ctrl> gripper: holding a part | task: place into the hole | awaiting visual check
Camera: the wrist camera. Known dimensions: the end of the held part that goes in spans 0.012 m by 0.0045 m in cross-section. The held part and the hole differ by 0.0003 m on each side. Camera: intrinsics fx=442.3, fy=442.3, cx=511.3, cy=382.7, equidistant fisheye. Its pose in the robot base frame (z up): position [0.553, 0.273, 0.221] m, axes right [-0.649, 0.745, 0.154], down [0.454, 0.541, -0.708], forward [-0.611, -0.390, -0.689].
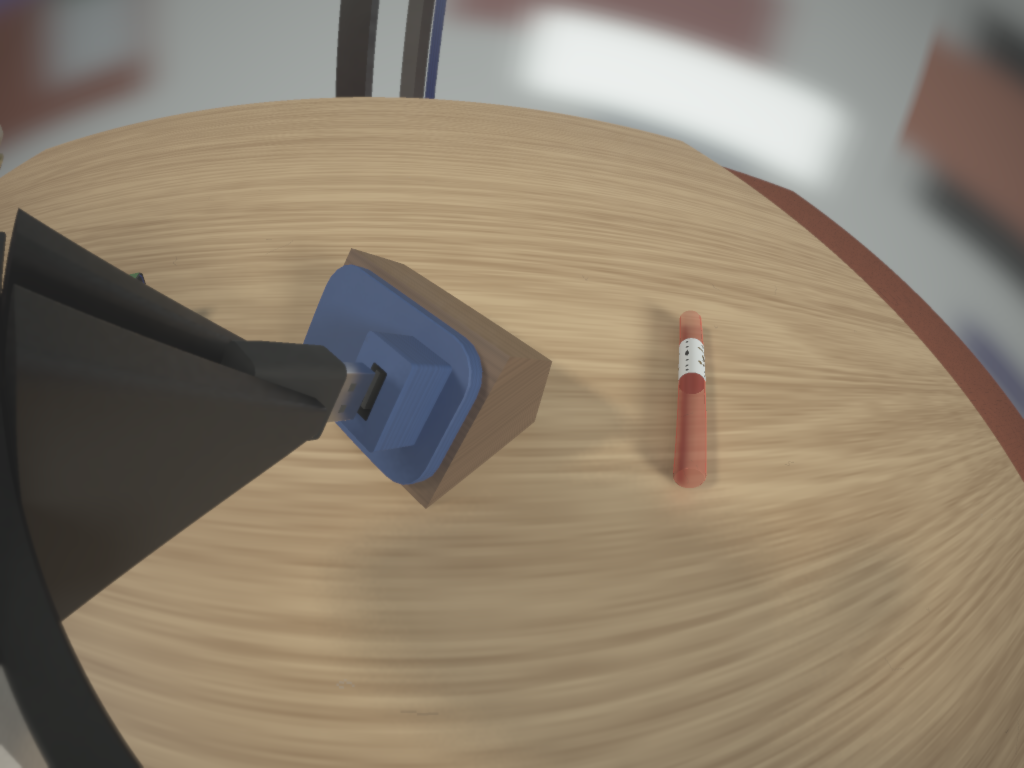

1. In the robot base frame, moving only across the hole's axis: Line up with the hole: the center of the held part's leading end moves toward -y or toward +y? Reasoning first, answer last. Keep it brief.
Move toward the bottom of the picture ≈ 0.2 mm, along [0.44, 0.56, -0.70]
Move further from the camera ≈ -1.0 mm, along [0.30, -0.83, -0.48]
y: 0.2 × 0.56 + -1.0 × -0.83 = 0.9 mm
So: +y
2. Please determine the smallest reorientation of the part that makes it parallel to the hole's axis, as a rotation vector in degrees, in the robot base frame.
[3, 3, -5]
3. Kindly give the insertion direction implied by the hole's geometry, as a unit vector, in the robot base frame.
[-0.84, 0.00, -0.54]
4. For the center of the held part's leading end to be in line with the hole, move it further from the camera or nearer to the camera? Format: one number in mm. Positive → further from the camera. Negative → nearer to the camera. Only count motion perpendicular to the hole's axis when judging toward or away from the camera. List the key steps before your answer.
Tip at (358, 391), hole at (369, 391)
Gap along the axis ≈ 2.5 mm
Pushed straight in, it lands at (366, 391)
Its miss has a component of 3.2 px further from the camera
Scale that way ≈ 3.09 px/mm
Offset = 3.2 / 3.09 = 1.0 mm
So: -1.0
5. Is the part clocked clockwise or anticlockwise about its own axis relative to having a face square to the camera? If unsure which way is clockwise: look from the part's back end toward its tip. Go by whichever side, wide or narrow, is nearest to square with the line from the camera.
Clockwise
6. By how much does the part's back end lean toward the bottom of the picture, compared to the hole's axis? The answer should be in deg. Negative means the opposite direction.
+1
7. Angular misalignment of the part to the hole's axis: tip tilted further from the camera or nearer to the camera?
Further
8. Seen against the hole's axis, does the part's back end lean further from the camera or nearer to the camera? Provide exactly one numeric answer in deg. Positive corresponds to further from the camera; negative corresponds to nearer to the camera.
-7
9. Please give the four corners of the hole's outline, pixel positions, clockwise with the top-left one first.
(373, 361), (387, 373), (366, 422), (353, 408)
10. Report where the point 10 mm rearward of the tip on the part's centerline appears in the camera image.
(326, 392)
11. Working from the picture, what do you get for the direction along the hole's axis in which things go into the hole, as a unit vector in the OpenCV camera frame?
[0.46, 0.00, 0.89]
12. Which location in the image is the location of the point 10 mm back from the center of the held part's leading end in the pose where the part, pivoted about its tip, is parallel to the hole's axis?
(322, 392)
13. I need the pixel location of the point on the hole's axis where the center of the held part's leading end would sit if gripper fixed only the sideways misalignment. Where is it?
(361, 392)
